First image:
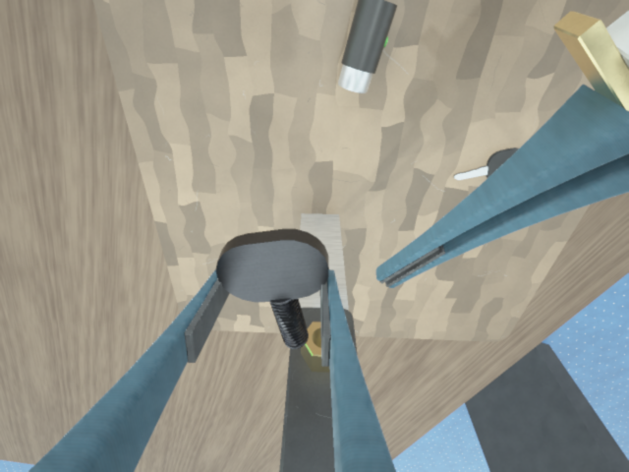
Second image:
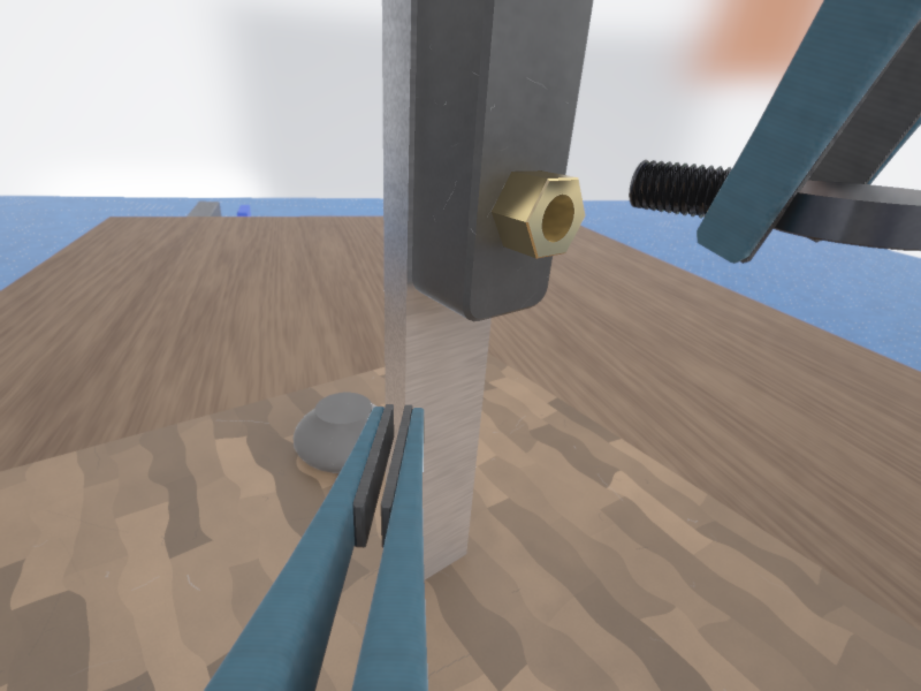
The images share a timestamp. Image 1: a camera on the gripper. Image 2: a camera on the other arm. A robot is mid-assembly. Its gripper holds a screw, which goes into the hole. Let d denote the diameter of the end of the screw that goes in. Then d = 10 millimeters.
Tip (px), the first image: (296, 338)

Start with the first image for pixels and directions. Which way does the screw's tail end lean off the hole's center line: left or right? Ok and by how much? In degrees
Left, 11 degrees

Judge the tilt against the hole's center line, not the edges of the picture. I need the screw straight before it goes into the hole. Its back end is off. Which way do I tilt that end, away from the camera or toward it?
Away from the camera.

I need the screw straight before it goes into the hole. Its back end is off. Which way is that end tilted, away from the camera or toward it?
Toward the camera.
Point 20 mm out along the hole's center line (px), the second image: (636, 239)
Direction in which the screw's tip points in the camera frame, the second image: [-0.74, -0.32, 0.59]
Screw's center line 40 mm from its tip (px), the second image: (879, 212)
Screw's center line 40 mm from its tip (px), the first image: (271, 260)
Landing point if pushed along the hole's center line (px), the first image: (296, 355)

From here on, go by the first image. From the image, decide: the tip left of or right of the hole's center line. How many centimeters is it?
Left, 1.1 cm

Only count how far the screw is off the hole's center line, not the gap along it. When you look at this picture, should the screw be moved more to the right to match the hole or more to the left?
right
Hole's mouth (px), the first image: (324, 337)
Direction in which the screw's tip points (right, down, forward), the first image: [0.16, 0.80, 0.58]
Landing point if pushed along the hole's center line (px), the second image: (597, 176)
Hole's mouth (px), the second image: (558, 218)
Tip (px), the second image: (638, 184)
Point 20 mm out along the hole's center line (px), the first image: (326, 305)

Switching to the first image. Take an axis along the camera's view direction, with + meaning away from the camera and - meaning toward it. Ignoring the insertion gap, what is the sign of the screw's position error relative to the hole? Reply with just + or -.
-

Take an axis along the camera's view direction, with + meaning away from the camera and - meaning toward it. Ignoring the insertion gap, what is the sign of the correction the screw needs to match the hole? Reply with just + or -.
+

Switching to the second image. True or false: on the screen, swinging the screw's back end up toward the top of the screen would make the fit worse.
True

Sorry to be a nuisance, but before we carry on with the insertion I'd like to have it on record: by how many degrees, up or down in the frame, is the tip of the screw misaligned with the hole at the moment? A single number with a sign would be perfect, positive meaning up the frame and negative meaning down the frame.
-3°

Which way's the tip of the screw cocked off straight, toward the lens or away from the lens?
Toward

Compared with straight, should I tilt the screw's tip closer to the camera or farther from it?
Farther from the camera.
